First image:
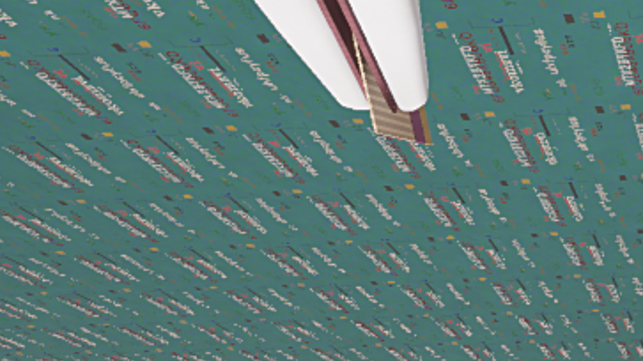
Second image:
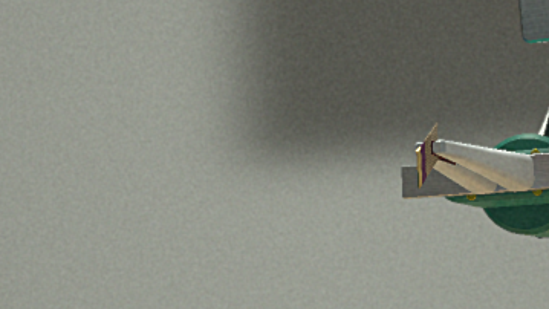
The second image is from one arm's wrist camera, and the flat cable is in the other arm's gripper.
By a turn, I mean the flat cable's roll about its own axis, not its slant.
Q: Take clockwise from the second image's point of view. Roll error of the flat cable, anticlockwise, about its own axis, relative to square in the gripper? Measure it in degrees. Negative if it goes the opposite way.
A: -10
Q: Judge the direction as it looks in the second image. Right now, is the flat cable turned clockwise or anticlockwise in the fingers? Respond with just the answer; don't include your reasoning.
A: Clockwise
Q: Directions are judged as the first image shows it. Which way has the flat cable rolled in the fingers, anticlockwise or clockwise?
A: Anticlockwise
